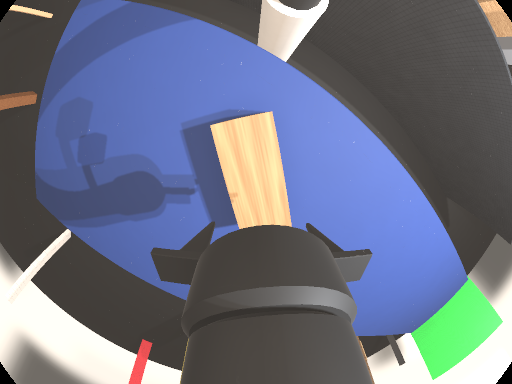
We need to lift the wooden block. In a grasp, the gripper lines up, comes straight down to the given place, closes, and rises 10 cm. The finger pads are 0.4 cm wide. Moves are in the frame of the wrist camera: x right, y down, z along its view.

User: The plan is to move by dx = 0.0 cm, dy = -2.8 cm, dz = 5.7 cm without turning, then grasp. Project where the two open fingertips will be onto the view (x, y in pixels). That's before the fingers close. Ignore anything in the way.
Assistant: [226, 188] and [292, 190]

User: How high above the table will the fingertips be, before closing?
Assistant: 7.5 cm

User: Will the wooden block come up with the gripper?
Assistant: No

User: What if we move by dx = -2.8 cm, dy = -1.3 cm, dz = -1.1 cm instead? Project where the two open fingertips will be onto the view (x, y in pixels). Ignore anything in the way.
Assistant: [174, 206] and [271, 209]

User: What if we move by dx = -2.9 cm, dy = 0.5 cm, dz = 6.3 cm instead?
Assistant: [201, 218] and [264, 220]

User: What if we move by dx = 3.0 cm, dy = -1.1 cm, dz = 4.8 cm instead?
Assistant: [254, 204] and [321, 206]

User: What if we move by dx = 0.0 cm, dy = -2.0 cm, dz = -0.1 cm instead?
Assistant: [214, 197] and [306, 199]
